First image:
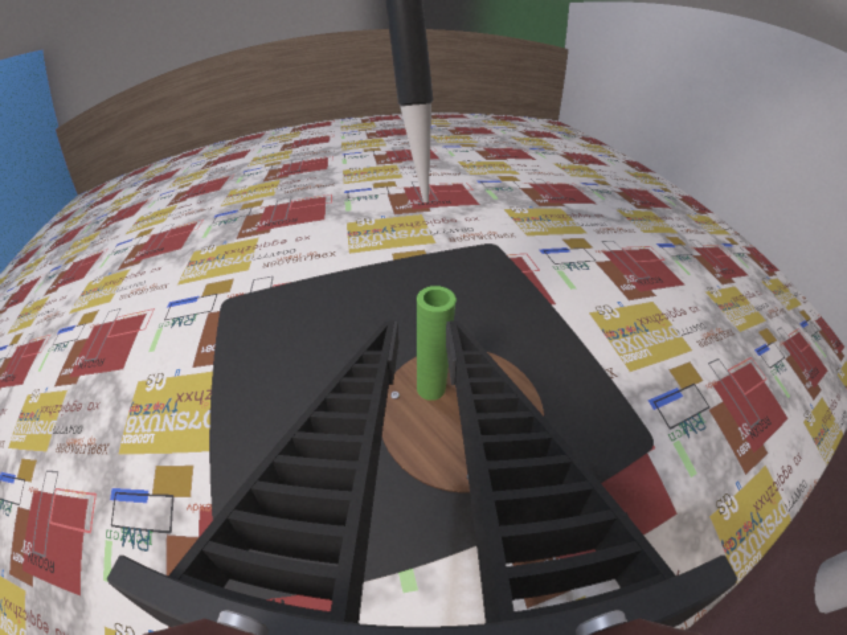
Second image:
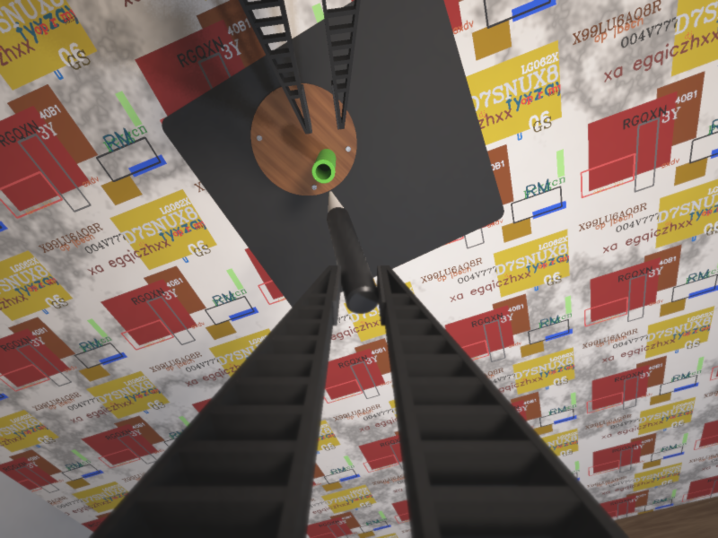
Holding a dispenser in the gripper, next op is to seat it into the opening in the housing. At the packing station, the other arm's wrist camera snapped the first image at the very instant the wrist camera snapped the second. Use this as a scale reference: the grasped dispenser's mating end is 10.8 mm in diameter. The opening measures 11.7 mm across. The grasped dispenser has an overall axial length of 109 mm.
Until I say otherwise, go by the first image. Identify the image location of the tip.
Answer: [426, 201]

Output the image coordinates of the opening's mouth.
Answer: [436, 297]

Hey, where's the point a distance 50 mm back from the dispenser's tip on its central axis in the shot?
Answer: [412, 68]

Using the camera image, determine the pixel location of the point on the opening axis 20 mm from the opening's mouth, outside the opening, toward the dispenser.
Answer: [438, 260]

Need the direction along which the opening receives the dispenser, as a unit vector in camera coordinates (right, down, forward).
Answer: [-0.01, 0.70, 0.71]

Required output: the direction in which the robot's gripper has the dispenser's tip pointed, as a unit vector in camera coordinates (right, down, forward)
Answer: [0.10, 0.78, 0.61]

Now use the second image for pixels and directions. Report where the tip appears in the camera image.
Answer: [330, 193]

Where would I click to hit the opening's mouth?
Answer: [323, 171]

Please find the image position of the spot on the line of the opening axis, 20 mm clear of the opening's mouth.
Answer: [322, 177]

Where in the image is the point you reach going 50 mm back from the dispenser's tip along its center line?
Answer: [341, 227]

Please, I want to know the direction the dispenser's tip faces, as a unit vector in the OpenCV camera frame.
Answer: [-0.18, -0.54, 0.82]

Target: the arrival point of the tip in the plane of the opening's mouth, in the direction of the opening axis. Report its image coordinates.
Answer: [332, 179]

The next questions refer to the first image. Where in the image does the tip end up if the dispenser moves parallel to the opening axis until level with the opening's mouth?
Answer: [424, 288]

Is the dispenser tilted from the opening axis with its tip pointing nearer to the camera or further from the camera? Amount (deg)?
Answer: nearer, 7 degrees

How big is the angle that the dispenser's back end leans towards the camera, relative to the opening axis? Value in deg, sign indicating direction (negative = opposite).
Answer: -7

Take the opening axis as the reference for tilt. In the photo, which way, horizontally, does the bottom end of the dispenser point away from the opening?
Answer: Right

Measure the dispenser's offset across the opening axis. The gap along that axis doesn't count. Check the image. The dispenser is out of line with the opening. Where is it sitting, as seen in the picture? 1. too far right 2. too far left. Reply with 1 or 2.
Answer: 2

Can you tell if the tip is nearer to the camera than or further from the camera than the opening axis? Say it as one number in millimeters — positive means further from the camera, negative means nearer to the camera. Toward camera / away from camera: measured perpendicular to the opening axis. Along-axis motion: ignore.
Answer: 6

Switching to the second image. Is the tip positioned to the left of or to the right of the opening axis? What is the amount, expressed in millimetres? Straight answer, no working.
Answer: right, 6 mm

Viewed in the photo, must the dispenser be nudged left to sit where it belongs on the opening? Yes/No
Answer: Yes
